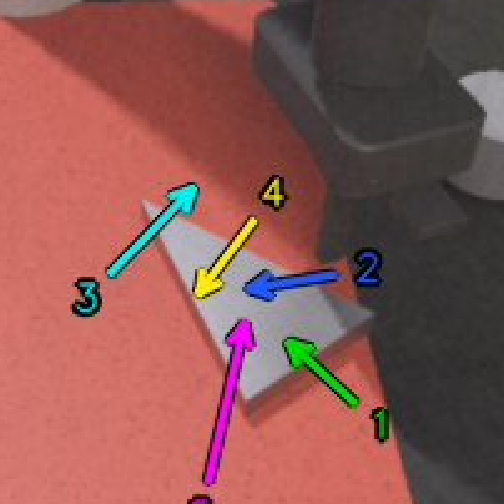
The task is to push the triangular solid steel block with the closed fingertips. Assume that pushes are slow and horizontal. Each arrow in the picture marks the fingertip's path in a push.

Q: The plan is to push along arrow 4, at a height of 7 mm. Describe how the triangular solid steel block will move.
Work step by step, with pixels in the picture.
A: The push goes from (253, 220) to (198, 293).
In the picture, it goes mostly down.
The center of mass is at (249, 307).
The push's line passes left of the center of mass.
Pushing down, left of the center of mass, turns it counterclockwise.
Answer: It slides, and turns counterclockwise by about 35° (seen from above).
